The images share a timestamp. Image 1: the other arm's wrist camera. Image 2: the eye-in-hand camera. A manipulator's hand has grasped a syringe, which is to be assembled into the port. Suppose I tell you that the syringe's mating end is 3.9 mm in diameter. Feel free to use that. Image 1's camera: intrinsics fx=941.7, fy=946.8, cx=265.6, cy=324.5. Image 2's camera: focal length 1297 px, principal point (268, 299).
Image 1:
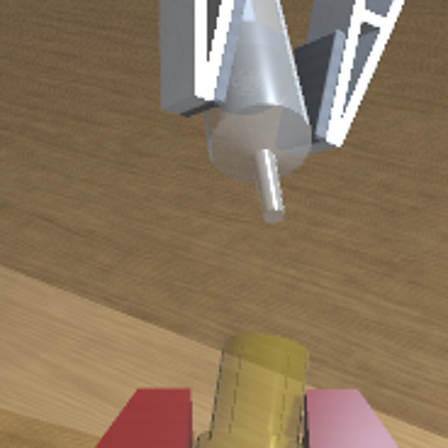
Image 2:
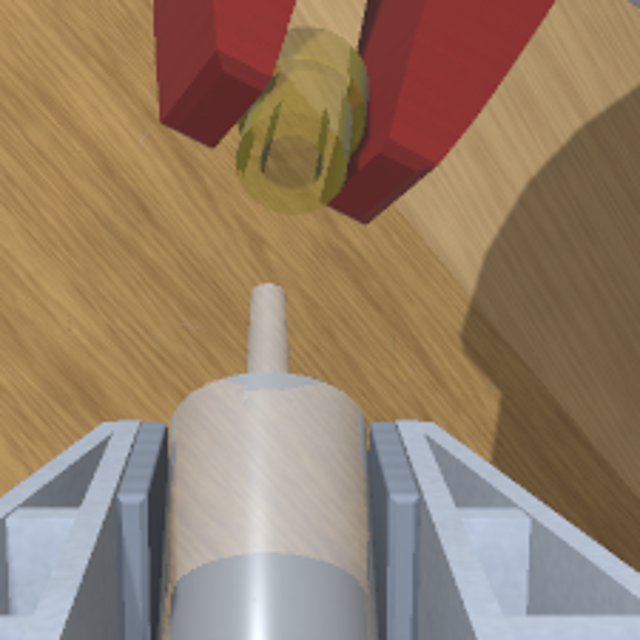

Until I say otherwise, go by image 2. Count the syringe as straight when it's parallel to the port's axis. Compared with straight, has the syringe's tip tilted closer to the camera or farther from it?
Closer to the camera.

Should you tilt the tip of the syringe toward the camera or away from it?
away

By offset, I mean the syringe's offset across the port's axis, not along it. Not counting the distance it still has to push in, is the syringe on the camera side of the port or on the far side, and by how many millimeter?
On the far side, 3.3 mm.

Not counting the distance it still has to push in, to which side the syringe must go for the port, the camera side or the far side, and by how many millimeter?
To the camera side, 3.3 mm.

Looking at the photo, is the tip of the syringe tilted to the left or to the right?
To the left.

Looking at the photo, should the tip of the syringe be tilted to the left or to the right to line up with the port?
To the right.
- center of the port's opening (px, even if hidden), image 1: (265, 350)
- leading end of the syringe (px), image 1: (274, 216)
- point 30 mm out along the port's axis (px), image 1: (291, 159)
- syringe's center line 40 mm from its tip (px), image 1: (241, 46)
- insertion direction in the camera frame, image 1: [-0.12, 0.92, -0.38]
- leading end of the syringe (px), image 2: (268, 294)
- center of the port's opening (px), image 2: (291, 164)
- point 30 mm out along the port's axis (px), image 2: (261, 306)
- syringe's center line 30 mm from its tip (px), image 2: (268, 592)
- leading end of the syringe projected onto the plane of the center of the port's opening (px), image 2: (288, 193)
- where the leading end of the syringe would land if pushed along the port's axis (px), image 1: (254, 356)
